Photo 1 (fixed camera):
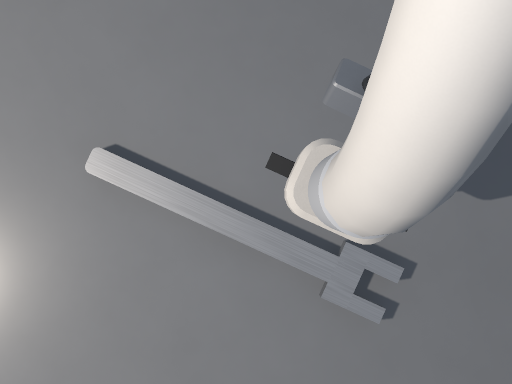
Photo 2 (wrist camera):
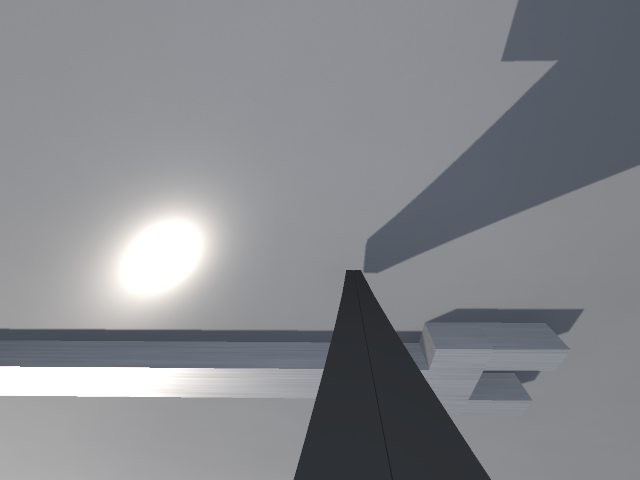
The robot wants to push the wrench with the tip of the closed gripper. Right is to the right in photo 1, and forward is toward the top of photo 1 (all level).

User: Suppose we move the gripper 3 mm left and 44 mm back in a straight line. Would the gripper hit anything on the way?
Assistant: Yes
